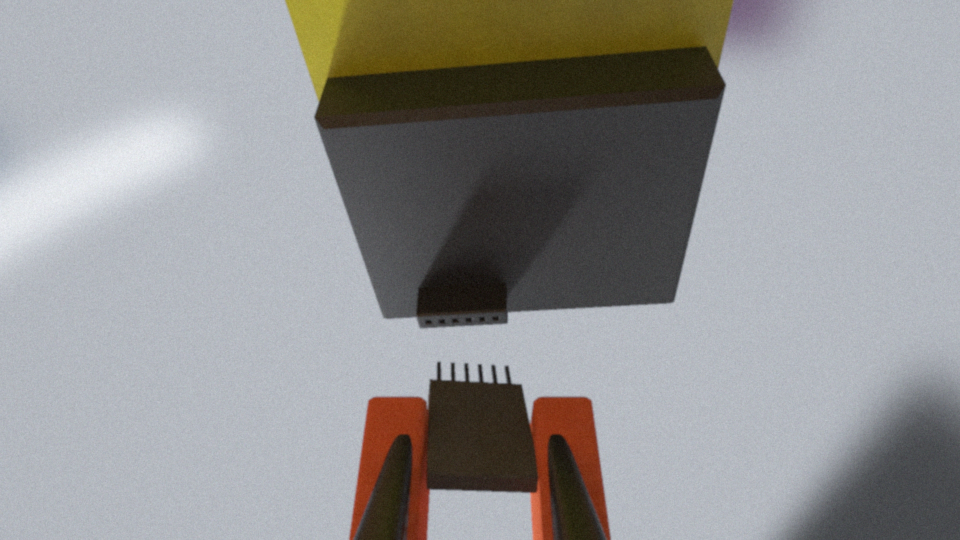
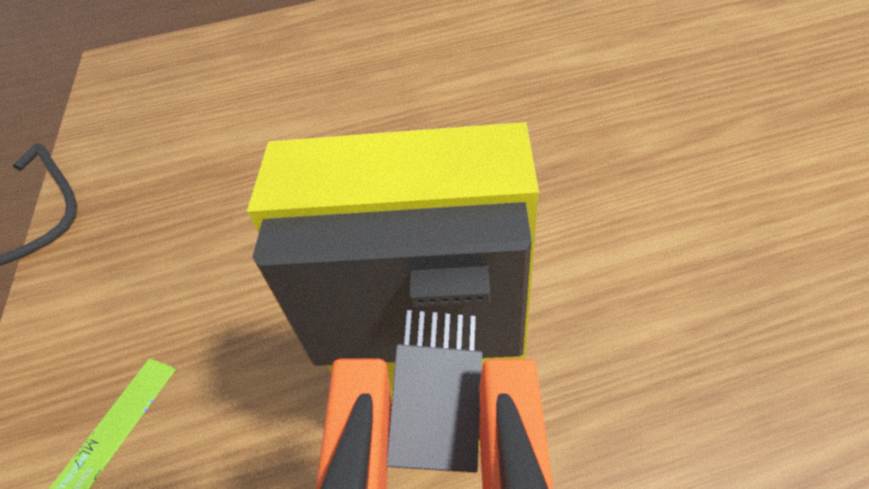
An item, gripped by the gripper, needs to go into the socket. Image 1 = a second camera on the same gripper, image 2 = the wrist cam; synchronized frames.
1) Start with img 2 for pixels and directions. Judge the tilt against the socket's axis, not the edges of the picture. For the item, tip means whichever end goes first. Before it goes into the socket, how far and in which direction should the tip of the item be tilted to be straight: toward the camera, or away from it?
20° away from the camera
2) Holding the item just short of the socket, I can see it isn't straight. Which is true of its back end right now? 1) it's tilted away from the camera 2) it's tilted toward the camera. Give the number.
1
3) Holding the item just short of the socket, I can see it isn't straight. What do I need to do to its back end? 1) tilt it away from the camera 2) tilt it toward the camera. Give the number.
2
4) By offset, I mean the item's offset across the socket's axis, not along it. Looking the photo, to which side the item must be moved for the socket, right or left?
Right
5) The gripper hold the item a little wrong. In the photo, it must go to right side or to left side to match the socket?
Right side
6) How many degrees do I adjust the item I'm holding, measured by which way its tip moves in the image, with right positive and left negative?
-4°
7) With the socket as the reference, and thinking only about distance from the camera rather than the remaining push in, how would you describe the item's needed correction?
Further from the camera
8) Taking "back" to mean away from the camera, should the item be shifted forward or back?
back
